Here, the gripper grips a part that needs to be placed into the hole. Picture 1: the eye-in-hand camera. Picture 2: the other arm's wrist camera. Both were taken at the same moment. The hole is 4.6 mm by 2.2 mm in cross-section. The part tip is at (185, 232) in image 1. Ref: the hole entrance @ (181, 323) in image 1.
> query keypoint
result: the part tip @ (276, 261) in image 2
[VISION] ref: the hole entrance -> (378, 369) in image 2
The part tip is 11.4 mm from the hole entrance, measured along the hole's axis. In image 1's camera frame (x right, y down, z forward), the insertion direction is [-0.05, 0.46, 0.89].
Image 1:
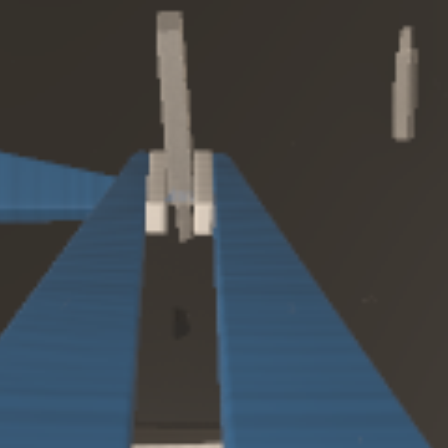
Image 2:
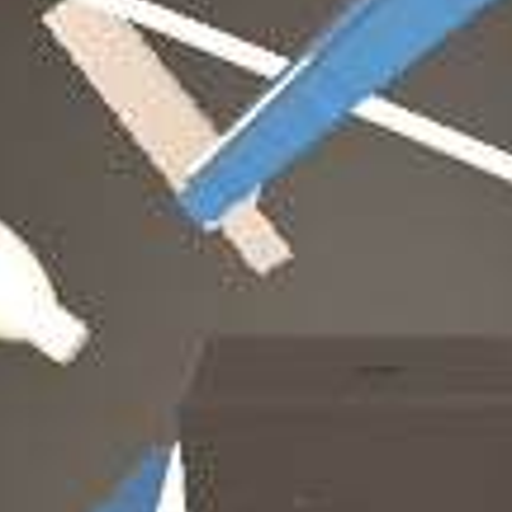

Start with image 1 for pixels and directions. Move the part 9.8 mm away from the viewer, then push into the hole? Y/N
No. That move goes the wrong way. Swing the part's tail end 5.0° to the right and 33.8° toward the viewer, pivoting on its tip. Shift the part 9.8 mm toward the viewer. Then guide it straight in.
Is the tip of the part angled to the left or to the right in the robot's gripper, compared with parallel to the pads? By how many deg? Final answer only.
right, 4.6°
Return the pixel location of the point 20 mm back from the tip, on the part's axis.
(175, 109)
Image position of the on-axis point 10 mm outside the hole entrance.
(182, 303)
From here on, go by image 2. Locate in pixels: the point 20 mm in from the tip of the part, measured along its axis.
(151, 104)
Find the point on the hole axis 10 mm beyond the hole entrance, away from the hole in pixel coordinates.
(376, 275)
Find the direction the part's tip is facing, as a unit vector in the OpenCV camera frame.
[0.57, 0.74, 0.36]
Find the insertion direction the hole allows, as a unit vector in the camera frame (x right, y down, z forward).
[0.01, 0.93, 0.36]
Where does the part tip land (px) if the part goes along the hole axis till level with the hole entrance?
(280, 367)
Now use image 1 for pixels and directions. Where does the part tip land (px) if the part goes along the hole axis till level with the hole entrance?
(185, 259)
